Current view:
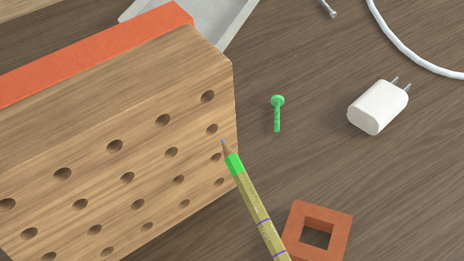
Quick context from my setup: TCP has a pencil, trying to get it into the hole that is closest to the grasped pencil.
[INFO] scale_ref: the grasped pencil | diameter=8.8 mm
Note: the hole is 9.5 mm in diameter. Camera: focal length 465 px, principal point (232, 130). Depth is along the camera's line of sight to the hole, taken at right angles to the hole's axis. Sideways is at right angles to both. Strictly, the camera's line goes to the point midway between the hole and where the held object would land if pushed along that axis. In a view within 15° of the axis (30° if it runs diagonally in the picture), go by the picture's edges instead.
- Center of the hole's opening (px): (211, 129)
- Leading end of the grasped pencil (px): (221, 139)
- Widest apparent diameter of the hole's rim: 15 px
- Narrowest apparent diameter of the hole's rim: 9 px
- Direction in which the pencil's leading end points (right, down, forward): [-0.43, -0.83, 0.36]
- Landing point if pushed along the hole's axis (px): (213, 130)
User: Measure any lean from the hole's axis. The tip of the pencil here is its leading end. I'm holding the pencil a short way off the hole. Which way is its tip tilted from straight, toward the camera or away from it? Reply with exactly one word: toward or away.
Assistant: toward
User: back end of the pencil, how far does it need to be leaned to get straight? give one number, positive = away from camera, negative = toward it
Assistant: -12°
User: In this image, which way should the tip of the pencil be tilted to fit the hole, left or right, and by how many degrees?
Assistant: Left, 15 degrees
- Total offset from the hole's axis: 1.5 mm
